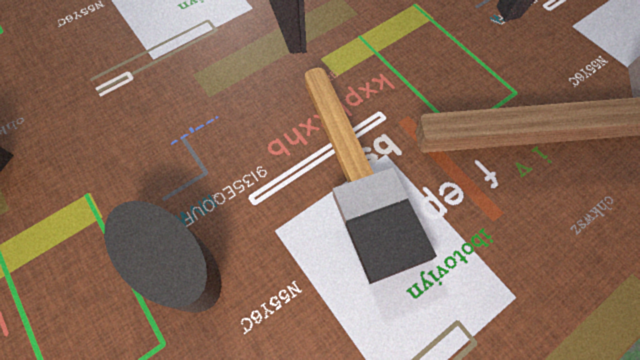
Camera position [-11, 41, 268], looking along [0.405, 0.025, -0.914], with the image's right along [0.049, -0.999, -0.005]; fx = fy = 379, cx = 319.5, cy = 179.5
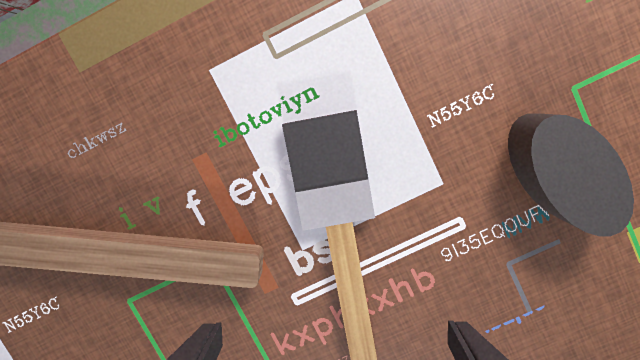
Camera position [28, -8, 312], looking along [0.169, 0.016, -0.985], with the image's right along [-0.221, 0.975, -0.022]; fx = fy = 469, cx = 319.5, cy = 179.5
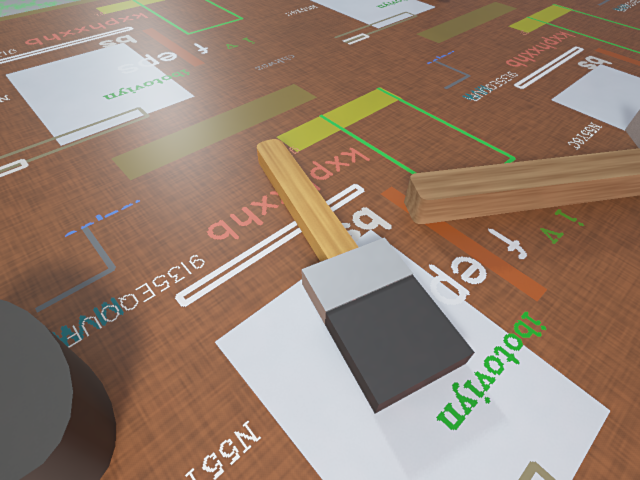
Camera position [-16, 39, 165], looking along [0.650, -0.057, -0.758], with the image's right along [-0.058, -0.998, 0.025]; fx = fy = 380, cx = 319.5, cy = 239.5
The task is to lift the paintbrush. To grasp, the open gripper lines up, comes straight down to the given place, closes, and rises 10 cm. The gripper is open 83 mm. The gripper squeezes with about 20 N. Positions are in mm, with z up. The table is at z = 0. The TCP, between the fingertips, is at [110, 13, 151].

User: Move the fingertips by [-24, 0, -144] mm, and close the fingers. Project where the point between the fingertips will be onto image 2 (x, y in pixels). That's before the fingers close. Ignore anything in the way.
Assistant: [341, 194]

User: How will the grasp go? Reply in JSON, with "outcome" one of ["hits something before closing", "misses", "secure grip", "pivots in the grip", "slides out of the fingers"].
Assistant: {"outcome": "secure grip"}
